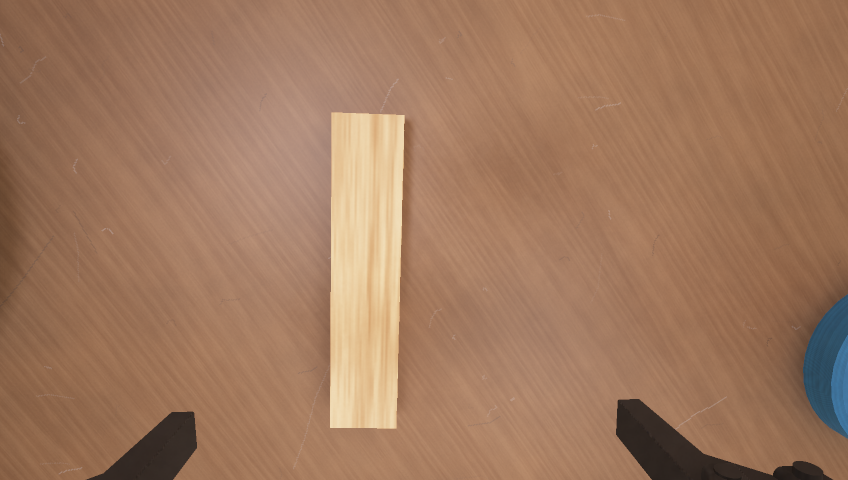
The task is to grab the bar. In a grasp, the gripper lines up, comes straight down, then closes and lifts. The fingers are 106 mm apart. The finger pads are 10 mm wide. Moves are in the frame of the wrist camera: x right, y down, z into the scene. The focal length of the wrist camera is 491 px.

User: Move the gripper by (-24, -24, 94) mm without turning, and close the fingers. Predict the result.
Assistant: The fingers miss it, and close on air.
